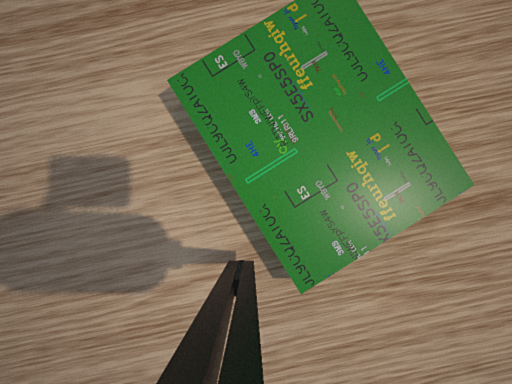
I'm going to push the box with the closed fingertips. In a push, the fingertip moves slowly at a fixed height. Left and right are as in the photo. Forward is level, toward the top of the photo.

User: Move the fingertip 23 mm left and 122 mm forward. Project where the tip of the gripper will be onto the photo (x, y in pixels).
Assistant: (209, 95)

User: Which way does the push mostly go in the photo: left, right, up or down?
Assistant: up

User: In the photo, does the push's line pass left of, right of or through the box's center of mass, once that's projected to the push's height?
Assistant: Left of it

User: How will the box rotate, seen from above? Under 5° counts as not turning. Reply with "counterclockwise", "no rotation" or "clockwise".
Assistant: clockwise
